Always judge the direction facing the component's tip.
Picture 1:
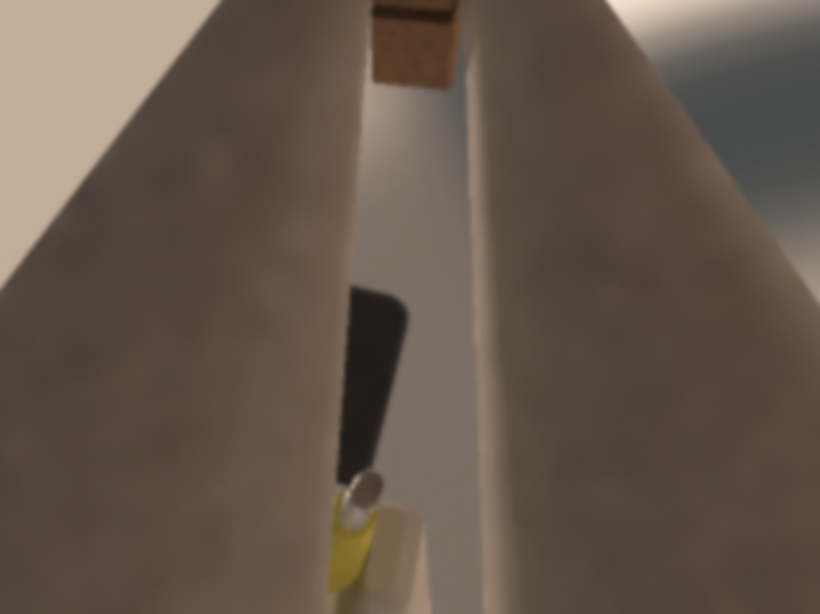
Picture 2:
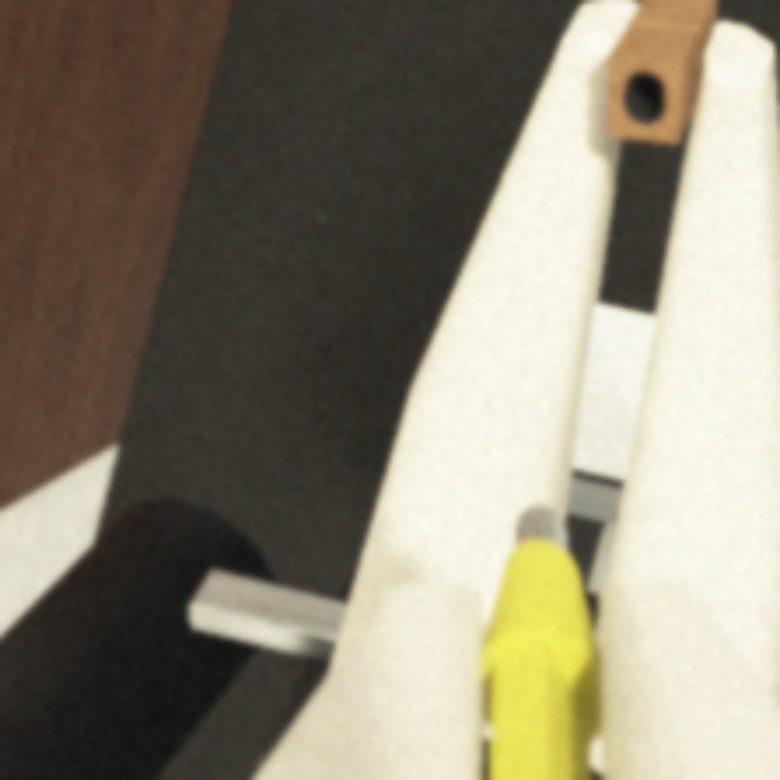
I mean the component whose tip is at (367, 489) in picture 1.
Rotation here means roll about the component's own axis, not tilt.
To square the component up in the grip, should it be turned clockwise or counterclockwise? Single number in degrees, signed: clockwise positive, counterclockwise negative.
-22

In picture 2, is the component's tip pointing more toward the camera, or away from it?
away

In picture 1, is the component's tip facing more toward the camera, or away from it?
toward
